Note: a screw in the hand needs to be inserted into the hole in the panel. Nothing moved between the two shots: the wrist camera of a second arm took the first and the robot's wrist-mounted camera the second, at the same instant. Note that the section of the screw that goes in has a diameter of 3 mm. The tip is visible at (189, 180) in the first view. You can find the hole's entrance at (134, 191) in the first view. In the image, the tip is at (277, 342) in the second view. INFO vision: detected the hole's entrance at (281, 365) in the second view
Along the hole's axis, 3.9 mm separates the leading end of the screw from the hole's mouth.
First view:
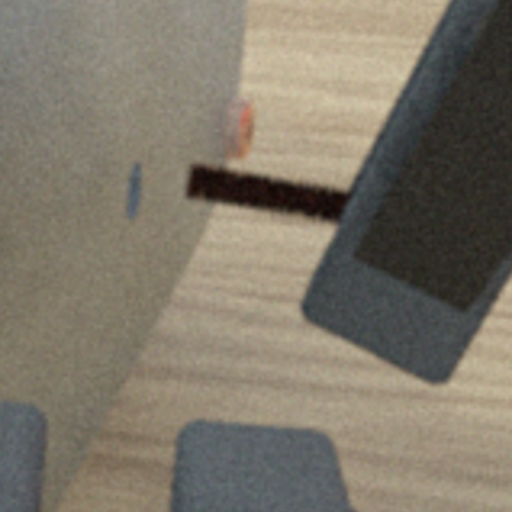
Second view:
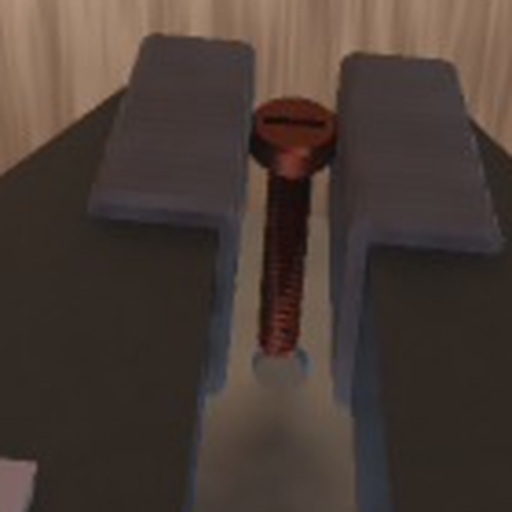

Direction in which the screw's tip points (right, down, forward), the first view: [-0.96, -0.17, 0.22]
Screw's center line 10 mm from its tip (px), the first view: (328, 204)
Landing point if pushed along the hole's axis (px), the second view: (273, 378)
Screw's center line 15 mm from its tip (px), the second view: (290, 179)

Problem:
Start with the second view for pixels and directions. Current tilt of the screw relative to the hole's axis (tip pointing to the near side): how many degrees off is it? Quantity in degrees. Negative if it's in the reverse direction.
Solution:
4.4

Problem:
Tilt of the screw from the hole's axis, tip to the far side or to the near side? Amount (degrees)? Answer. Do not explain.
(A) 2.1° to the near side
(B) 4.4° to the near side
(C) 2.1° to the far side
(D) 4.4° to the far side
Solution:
B
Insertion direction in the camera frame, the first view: [-0.96, -0.11, 0.27]

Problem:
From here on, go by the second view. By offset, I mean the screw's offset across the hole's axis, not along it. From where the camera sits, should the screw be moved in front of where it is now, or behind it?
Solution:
behind

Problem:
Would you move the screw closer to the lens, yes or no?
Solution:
No
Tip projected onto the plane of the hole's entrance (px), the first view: (136, 174)

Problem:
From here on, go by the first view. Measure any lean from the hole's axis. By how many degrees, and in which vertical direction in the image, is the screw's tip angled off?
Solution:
3.5° up
